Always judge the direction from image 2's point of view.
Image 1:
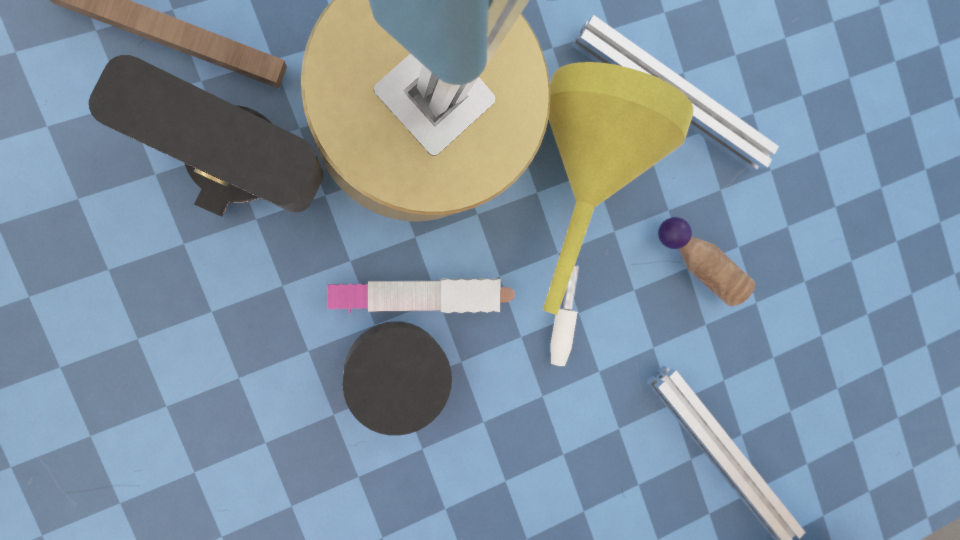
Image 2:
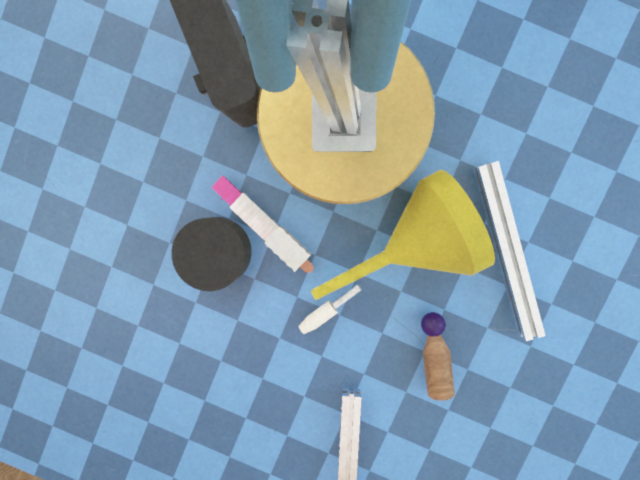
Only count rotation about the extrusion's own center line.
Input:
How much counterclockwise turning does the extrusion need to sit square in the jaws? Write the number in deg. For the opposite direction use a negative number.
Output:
10
